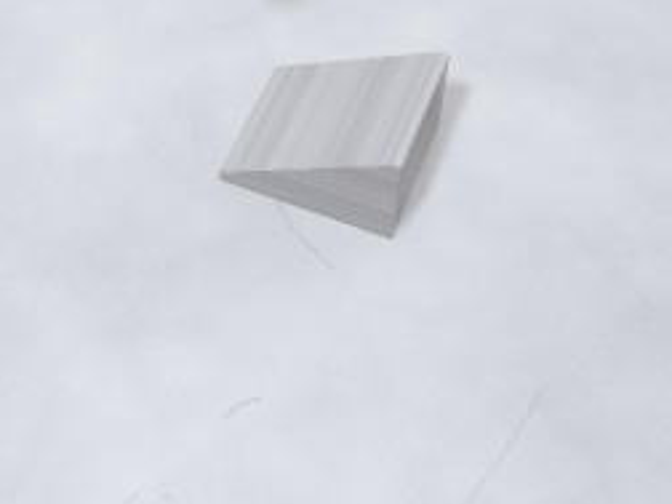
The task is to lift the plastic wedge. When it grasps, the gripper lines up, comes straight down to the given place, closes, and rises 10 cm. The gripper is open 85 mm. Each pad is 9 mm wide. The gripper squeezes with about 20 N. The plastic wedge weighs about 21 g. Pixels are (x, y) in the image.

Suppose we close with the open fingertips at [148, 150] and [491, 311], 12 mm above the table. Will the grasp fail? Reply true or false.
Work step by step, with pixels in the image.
Way in: clear.
Between the pads: nothing. They close 6 mm to the side of it.
Answer: true
